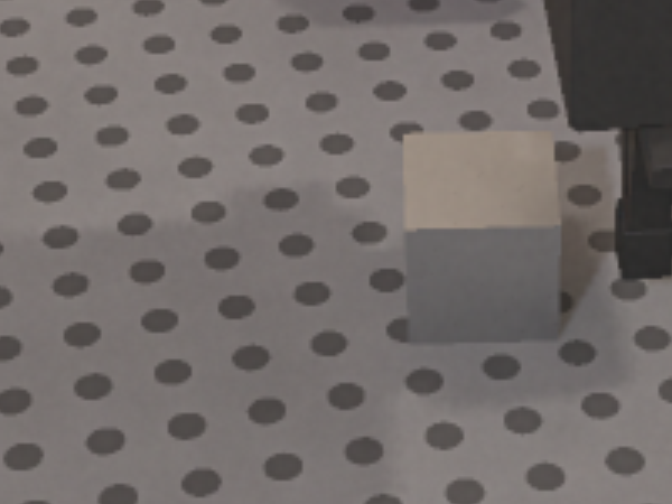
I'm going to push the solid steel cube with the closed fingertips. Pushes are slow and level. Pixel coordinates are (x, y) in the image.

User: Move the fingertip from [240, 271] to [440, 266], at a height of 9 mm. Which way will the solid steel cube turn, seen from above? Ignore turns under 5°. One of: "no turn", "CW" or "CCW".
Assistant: no turn
